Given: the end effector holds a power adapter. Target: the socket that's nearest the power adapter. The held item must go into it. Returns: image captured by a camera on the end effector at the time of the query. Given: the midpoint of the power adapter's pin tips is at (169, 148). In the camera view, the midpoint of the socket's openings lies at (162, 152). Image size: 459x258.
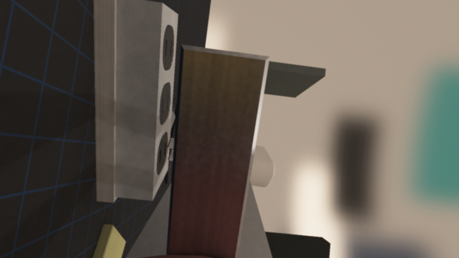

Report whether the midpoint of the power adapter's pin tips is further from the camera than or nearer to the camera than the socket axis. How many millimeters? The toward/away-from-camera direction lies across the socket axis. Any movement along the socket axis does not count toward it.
Can't tell exactly from this view: somewhere between 11 mm nearer and 3 mm further. A closer look or another angle would help.
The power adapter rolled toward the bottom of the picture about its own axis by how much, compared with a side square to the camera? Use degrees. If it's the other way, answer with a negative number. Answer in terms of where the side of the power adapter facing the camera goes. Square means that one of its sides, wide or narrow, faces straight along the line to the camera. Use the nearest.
32
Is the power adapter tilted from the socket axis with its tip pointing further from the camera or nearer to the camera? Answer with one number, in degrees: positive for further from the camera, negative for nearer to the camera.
-19
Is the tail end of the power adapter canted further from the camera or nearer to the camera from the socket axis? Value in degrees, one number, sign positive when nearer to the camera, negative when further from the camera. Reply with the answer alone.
-19
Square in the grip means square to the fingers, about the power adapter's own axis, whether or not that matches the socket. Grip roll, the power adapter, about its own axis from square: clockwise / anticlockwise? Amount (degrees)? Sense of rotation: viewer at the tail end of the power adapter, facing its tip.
12° anticlockwise
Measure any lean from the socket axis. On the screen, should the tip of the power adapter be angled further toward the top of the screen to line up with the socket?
No
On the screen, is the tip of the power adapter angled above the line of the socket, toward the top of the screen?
Yes
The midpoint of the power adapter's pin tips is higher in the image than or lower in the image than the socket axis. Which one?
higher
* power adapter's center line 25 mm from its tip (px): (210, 156)
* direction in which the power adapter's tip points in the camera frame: [-0.91, -0.21, -0.37]
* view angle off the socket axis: 80°
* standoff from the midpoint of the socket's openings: 4 mm
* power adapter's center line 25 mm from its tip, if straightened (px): (212, 153)
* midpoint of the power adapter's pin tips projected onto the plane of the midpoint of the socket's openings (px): (161, 147)
